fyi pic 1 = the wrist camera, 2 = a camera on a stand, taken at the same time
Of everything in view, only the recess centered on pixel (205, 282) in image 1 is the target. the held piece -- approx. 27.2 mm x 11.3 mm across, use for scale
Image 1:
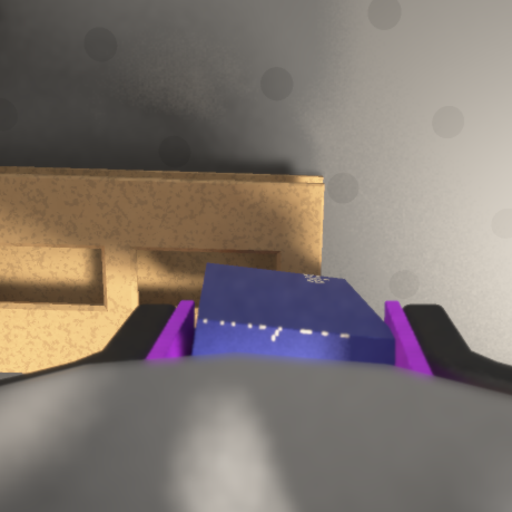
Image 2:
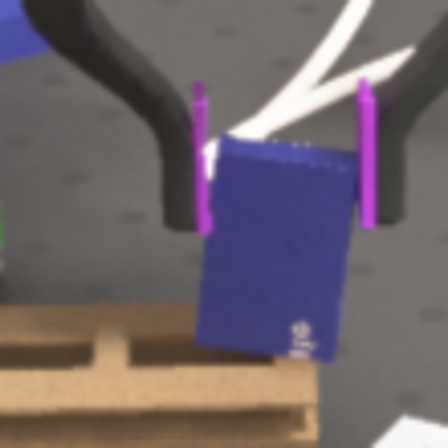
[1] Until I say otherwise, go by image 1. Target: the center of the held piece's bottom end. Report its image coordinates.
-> [272, 298]
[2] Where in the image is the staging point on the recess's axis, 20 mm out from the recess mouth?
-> [186, 322]
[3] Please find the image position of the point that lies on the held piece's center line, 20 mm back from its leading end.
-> [282, 328]
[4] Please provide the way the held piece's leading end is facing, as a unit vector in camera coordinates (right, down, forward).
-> [-0.13, -0.11, 0.99]
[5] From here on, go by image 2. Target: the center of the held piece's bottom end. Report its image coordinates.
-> [266, 343]
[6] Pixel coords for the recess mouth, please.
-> [198, 349]
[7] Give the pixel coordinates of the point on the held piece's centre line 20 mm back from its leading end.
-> [277, 247]
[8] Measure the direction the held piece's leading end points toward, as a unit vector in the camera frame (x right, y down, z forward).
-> [-0.11, 0.91, 0.41]
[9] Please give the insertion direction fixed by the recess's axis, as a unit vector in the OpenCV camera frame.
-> [0.01, 0.85, 0.52]
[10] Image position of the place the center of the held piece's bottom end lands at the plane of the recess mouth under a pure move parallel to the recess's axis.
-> [267, 353]
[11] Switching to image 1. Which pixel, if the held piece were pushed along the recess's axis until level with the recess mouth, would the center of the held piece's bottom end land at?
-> [273, 294]
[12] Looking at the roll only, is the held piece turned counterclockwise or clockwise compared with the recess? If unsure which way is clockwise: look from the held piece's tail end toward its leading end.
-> Clockwise
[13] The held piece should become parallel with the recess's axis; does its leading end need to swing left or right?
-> Right
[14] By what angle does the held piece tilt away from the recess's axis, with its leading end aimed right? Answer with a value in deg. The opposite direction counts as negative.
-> -5
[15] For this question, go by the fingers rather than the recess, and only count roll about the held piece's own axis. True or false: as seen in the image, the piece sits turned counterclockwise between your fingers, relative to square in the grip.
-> False
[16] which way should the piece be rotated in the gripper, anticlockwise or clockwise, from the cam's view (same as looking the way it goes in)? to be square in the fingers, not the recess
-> anticlockwise
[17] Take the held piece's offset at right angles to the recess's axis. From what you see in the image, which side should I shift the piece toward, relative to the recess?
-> The left
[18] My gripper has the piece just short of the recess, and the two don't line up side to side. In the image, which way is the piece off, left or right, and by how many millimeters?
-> Right, 13.6 mm
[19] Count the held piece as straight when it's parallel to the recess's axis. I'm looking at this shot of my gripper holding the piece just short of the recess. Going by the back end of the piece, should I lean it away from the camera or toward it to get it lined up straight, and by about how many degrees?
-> Away from the camera, 9°
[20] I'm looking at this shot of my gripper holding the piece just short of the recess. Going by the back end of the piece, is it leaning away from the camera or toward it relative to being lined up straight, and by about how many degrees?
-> Toward the camera, 9°
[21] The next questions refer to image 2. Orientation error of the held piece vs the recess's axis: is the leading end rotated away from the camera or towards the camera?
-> Towards
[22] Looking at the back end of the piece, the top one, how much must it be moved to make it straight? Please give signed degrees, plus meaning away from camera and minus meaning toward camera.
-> -7°
